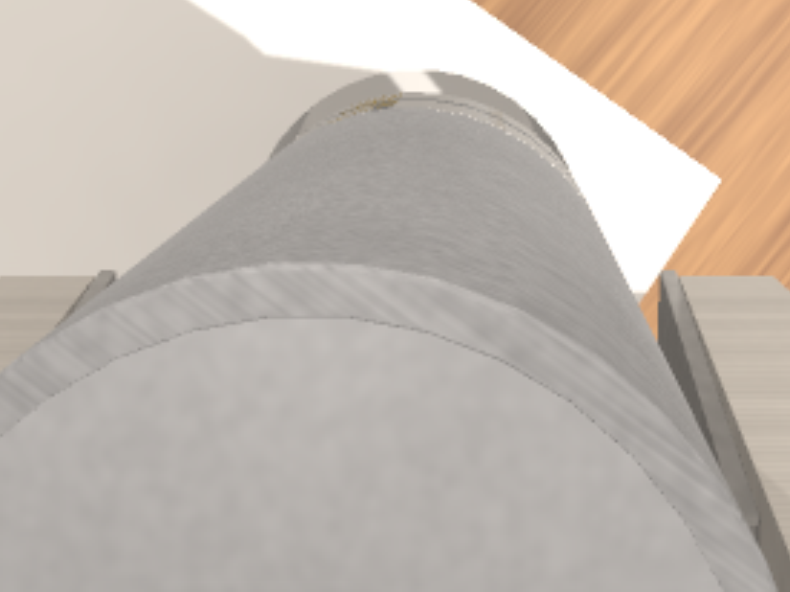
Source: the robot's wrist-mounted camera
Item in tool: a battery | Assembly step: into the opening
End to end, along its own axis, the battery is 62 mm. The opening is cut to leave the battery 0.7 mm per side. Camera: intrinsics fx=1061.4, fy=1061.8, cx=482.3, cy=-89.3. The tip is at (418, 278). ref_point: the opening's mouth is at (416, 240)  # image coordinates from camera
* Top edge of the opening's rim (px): (416, 69)
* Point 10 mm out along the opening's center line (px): (415, 265)
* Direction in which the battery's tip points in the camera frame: [0.00, 0.08, 1.00]
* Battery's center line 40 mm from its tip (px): (371, 488)
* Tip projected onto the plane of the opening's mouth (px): (418, 243)
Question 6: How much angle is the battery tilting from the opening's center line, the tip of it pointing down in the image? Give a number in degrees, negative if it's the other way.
-0.2
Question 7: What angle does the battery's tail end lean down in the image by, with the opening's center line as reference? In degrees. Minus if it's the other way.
+0.2
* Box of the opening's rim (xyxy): [245, 69, 583, 415]
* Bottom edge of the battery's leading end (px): (417, 470)
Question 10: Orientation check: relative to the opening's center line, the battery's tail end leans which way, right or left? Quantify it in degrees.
Left, 3.3°
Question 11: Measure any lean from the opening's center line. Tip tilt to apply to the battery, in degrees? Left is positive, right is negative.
+3.3°
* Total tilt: 3.3°
